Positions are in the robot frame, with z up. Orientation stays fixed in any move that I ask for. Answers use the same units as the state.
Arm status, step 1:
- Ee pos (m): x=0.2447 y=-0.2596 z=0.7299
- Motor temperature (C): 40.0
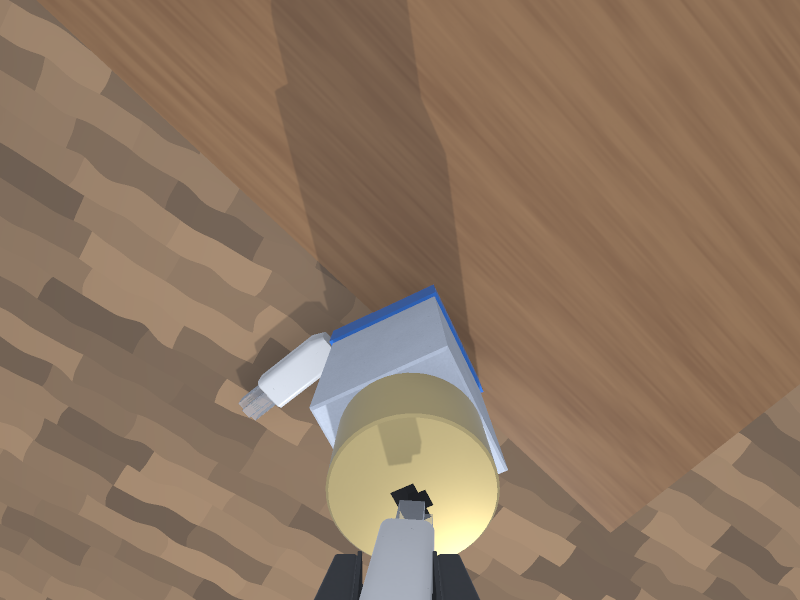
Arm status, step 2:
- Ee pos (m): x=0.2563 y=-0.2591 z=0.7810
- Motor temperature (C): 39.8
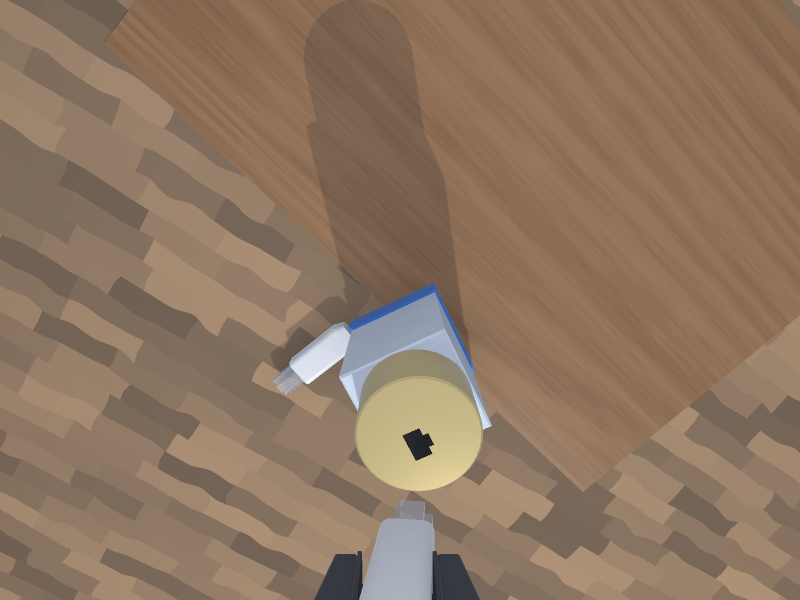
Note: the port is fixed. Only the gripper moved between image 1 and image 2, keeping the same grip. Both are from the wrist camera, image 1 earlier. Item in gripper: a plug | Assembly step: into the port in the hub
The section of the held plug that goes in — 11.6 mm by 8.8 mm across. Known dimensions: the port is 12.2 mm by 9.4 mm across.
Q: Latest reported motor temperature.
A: 39.8 C
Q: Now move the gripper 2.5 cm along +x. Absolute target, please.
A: x=0.2813 y=-0.2591 z=0.7810
